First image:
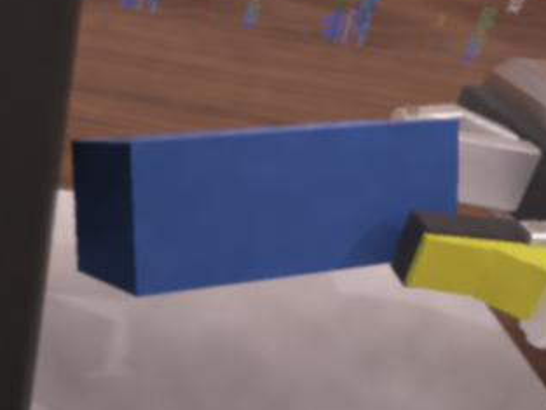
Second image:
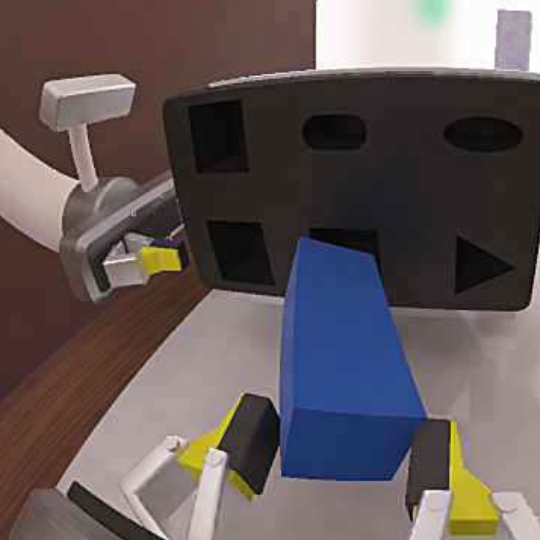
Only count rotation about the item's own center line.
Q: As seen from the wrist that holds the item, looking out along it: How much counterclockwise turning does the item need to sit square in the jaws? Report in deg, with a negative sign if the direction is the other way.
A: 23
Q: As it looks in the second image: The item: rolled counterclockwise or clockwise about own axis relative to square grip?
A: clockwise
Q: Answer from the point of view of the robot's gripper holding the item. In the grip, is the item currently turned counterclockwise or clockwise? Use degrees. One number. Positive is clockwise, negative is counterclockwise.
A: 23
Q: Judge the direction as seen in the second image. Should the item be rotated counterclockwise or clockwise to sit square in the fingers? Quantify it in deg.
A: counterclockwise, 23°
